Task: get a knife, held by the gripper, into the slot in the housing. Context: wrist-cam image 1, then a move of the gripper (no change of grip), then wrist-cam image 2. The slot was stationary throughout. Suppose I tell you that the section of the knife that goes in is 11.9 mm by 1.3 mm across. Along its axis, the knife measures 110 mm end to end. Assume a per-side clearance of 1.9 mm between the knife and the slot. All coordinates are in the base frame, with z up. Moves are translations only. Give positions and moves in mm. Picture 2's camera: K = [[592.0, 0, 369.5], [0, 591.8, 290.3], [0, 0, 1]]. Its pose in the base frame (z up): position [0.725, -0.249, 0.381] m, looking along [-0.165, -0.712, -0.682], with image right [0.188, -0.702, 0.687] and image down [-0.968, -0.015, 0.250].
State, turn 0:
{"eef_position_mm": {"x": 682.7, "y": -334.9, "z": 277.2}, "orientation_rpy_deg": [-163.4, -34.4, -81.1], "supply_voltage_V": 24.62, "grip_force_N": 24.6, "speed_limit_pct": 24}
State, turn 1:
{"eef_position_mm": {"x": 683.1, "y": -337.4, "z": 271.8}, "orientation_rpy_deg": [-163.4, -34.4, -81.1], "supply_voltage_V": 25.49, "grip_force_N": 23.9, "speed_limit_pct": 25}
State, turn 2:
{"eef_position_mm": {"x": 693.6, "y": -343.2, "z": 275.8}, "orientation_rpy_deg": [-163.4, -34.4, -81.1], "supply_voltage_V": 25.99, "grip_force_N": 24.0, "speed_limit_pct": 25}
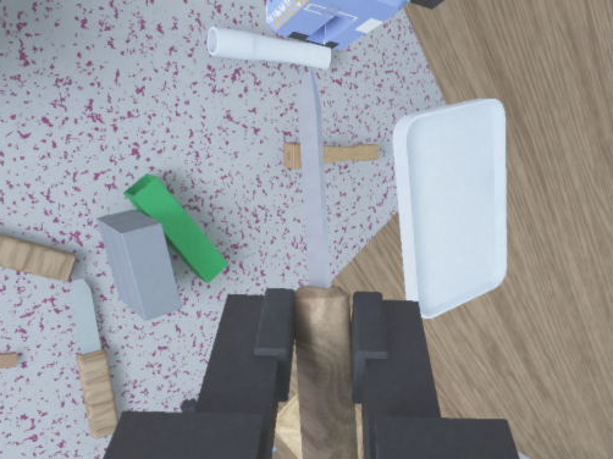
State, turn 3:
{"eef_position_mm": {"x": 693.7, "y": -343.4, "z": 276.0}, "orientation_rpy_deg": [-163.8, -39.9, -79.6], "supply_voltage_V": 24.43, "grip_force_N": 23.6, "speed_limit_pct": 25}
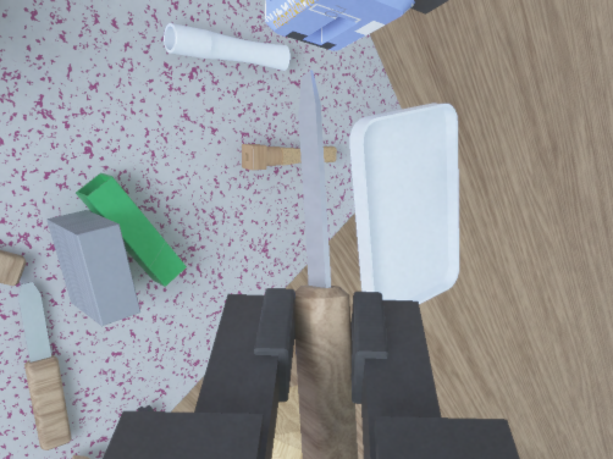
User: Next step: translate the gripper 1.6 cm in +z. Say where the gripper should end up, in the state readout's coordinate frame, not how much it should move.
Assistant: {"x": 693.7, "y": -343.4, "z": 292.0}
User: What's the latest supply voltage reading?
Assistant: 24.43 V
